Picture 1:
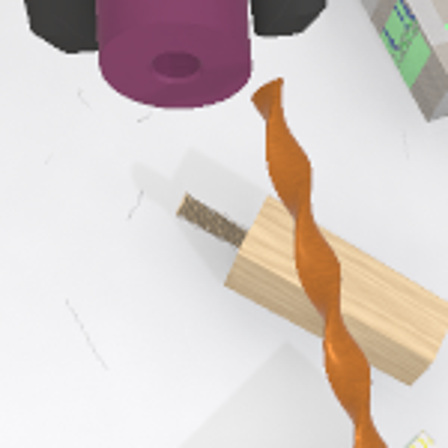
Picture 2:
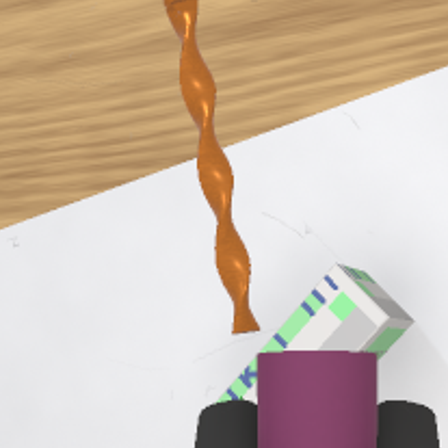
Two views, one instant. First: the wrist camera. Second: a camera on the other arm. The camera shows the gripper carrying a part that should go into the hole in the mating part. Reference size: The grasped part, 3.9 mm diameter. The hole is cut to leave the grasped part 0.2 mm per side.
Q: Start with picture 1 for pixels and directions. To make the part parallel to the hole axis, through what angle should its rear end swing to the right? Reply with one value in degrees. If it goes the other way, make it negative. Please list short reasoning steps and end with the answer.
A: Leading end at (267, 89)
30 mm back along its center line: (356, 398)
If it were straight, that would be at (290, 409)
The difference has a component of 65.8 px to the right
At about 11.37 px/mm, that's 65.8 / 11.37 = 5.8 mm
Its rear end leans asin(5.8 / 30) = 11° that way, so its leading end points to the left
Answer: -11

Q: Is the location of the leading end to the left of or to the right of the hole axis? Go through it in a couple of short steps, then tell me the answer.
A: Leading end at (267, 89), hole at (176, 68)
Gap along the axis ≈ 2.5 mm
Pushed straight in, it lands at (265, 63)
Its miss has a component of 88.7 px to the right
Scale that way ≈ 11.09 px/mm
Offset = 88.7 / 11.09 = 8.0 mm
Answer: Right
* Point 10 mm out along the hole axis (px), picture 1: (183, 172)
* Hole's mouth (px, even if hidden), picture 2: (317, 354)
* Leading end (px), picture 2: (246, 332)
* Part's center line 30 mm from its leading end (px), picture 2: (193, 63)
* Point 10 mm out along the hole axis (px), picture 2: (317, 264)
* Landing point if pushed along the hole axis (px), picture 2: (246, 354)
